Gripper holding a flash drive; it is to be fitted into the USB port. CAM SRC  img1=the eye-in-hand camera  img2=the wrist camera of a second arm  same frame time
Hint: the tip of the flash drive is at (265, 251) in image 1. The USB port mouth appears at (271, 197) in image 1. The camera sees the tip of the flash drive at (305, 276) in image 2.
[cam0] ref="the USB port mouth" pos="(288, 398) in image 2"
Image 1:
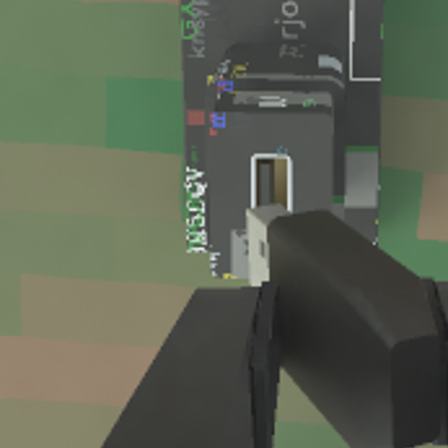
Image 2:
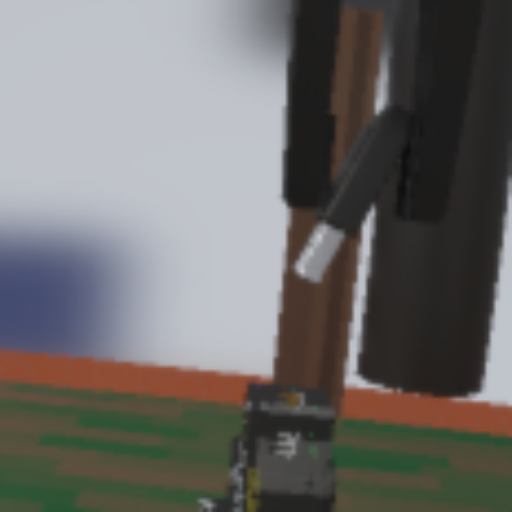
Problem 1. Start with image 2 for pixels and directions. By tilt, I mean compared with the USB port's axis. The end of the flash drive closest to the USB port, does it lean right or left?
It leans left.

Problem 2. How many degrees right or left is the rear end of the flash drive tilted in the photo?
23.2° right.

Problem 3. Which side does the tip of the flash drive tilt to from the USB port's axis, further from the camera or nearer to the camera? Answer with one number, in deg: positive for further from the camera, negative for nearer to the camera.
-3.4

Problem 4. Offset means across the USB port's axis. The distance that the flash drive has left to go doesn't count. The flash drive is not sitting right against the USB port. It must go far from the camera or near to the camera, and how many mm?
Near to the camera, by 2.0 mm.

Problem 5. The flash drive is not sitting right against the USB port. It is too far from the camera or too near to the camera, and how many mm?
Too far from the camera, by 2.0 mm.

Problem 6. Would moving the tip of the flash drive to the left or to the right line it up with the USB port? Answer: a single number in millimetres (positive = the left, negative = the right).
0.7

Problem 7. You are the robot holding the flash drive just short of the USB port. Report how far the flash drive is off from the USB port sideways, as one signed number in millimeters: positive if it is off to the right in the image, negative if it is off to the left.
+0.7 mm
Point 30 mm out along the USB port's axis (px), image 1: (257, 279)
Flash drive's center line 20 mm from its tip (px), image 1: (329, 311)
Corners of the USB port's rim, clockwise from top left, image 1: (254, 157), (287, 157), (287, 237), (255, 236)
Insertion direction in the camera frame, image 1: [-0.01, -0.29, 0.96]
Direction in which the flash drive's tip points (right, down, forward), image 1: [-0.41, -0.24, 0.88]
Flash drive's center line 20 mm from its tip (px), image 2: (352, 193)
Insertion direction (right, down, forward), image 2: [-0.09, 0.96, 0.28]
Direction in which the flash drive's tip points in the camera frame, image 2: [-0.48, 0.85, 0.22]
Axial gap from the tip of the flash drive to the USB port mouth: 25.9 mm
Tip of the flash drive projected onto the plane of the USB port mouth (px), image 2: (292, 397)
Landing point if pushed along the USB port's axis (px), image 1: (276, 185)
